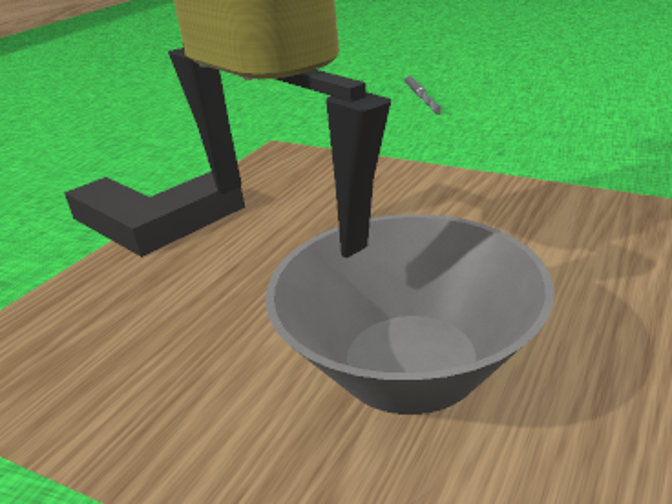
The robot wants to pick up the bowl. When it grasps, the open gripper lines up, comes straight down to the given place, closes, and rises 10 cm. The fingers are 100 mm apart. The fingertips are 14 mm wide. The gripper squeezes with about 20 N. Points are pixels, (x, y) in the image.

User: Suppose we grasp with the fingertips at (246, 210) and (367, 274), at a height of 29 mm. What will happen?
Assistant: It swings in the fingers, since they grip too far from its center of mass.
